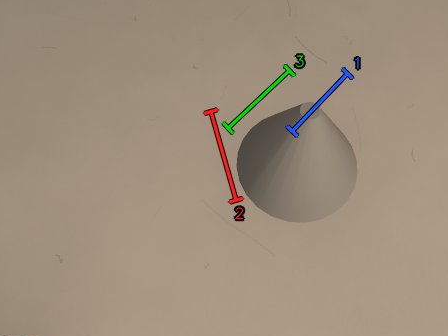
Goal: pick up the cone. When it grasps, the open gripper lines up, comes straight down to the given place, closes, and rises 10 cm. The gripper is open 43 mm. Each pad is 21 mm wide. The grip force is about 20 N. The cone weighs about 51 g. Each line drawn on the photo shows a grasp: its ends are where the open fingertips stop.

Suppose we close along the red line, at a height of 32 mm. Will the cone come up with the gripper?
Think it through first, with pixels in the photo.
Open fingertips: [210, 111] and [236, 200]
Way in: clear.
Between the pads: nothing. They close 13 mm to the side of it.
Answer: No.
